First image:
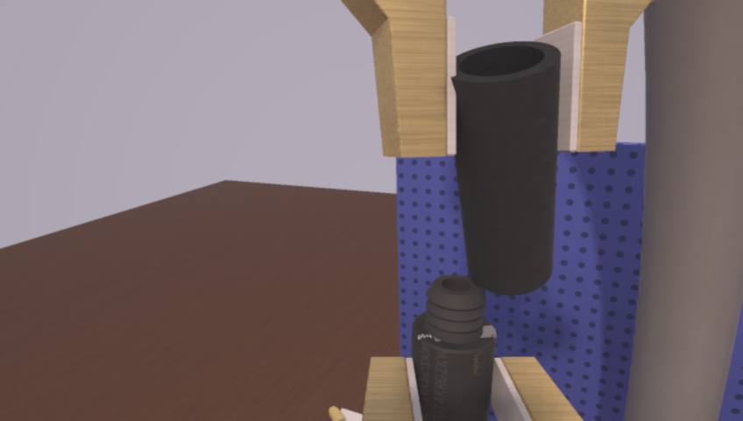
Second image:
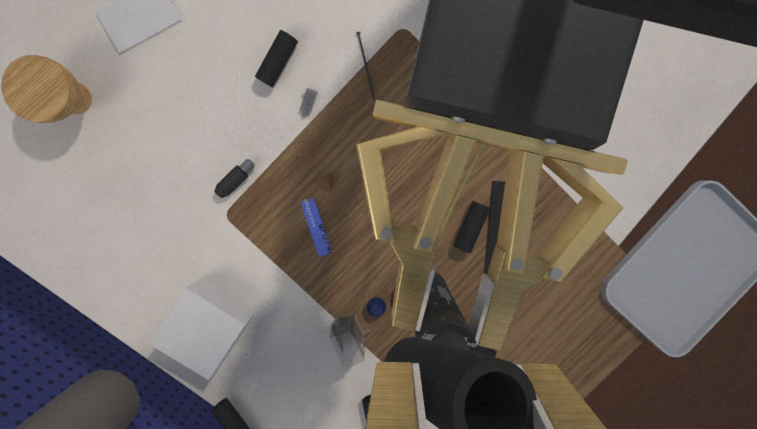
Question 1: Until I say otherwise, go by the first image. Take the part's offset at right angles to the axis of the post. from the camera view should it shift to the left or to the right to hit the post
to the left
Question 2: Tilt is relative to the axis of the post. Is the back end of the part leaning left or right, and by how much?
Left, 6.9°
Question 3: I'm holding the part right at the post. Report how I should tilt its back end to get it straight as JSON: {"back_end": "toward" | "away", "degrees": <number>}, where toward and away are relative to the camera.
{"back_end": "away", "degrees": 21.8}
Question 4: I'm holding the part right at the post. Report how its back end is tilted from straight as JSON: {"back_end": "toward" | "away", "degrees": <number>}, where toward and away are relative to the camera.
{"back_end": "toward", "degrees": 21.8}
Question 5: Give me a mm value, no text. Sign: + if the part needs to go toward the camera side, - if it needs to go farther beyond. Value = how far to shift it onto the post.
6.5
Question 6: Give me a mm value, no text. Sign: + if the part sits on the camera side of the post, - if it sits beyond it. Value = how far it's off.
-6.5
